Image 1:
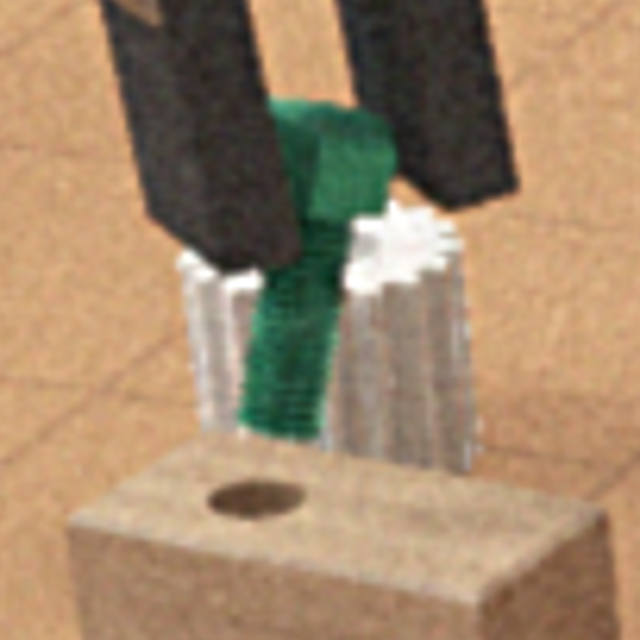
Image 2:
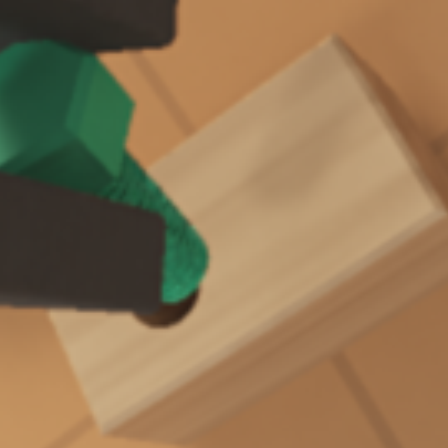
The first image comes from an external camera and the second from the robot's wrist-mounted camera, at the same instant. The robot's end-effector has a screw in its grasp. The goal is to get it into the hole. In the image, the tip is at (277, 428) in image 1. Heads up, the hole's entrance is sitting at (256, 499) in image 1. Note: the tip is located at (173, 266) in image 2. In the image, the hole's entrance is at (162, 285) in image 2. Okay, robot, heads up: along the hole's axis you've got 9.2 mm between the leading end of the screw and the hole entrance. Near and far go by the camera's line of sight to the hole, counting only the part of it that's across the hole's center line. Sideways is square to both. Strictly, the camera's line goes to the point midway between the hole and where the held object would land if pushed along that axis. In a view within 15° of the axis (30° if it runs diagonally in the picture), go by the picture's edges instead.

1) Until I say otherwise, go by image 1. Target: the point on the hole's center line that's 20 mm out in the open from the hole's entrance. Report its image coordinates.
(231, 293)
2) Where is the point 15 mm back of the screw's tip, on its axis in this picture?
(304, 268)
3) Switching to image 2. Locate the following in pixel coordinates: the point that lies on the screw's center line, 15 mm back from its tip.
(99, 187)
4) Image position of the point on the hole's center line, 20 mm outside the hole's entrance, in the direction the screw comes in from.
(55, 248)
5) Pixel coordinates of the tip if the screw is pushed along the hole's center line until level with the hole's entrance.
(216, 283)
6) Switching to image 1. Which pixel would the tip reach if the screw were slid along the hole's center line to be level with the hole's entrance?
(289, 522)
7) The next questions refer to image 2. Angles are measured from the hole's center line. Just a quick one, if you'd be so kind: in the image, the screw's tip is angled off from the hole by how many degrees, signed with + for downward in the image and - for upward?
+16°
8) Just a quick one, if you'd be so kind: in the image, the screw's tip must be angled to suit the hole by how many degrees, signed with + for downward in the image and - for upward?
-16°
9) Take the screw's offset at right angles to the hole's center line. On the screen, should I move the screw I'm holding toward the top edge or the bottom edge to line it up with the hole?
bottom
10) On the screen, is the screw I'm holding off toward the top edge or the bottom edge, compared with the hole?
top
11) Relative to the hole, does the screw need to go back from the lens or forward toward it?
Back from the lens, 6 mm.
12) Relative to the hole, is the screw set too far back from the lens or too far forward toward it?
Too far forward toward the lens, 6 mm.
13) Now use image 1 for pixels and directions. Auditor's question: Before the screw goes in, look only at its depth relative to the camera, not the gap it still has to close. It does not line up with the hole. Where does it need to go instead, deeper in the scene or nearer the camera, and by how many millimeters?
Deeper in the scene, 6 mm
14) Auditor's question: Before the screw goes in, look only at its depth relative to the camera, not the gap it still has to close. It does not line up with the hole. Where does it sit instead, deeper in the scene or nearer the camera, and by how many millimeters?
Nearer the camera, 6 mm
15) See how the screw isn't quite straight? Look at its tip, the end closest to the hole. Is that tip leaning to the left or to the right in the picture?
Left
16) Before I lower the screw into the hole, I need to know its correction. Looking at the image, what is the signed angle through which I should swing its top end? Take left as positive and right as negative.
15°
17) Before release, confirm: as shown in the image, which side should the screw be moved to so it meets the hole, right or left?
Left
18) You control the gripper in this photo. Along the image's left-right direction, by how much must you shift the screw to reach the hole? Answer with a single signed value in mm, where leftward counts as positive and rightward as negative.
+3 mm
